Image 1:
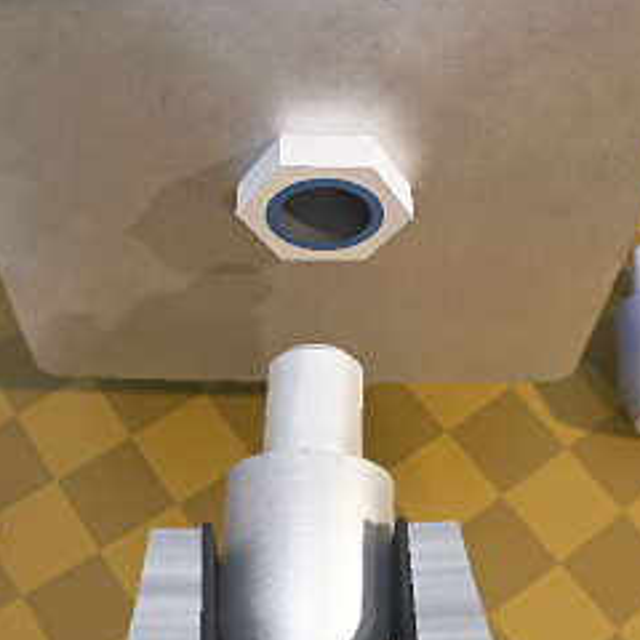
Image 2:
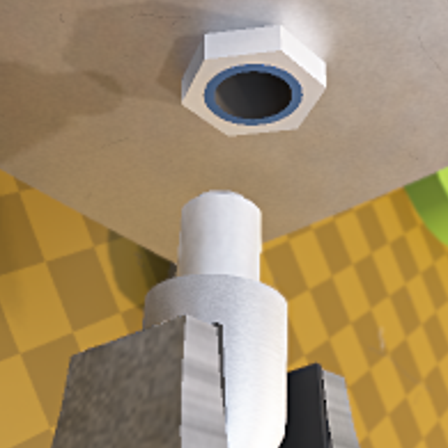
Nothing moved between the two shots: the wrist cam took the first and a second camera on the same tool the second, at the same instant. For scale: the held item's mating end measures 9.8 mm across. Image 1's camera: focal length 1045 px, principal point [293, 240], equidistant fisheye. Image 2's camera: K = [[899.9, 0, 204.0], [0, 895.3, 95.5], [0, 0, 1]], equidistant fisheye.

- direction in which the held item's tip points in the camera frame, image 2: [0.06, -0.77, 0.63]
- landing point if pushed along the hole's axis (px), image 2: [222, 107]
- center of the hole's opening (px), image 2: [253, 95]
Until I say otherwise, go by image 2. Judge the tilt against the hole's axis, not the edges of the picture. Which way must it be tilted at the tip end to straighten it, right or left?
left
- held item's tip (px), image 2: [221, 205]
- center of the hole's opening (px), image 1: [324, 215]
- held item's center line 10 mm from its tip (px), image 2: [217, 276]
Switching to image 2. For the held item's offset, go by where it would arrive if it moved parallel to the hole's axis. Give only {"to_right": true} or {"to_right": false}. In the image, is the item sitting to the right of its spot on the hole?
{"to_right": false}
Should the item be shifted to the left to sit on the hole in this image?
No
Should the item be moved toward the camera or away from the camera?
toward the camera
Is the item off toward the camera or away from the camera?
away from the camera
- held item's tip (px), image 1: [316, 359]
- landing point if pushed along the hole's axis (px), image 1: [316, 241]
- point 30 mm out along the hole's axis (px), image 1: [326, 468]
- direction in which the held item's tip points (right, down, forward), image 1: [0.05, -0.82, 0.57]
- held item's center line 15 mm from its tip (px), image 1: [309, 492]
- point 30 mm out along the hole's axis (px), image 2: [257, 303]
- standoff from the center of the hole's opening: 15.4 mm
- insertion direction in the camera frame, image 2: [0.01, -0.78, 0.62]
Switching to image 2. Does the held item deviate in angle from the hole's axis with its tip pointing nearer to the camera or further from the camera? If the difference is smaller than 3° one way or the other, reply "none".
none
